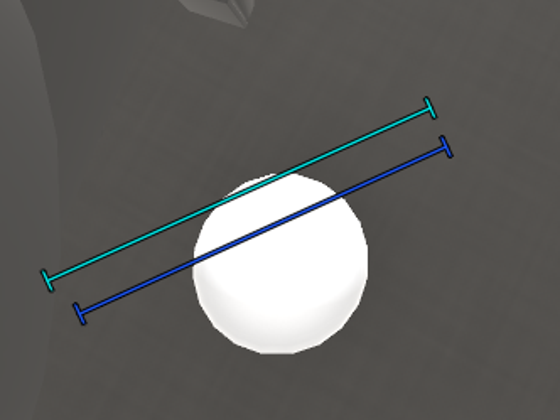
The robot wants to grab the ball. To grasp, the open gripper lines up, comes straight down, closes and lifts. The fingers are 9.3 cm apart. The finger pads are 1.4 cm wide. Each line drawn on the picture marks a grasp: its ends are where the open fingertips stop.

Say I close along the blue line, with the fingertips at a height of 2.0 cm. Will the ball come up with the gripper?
Yes
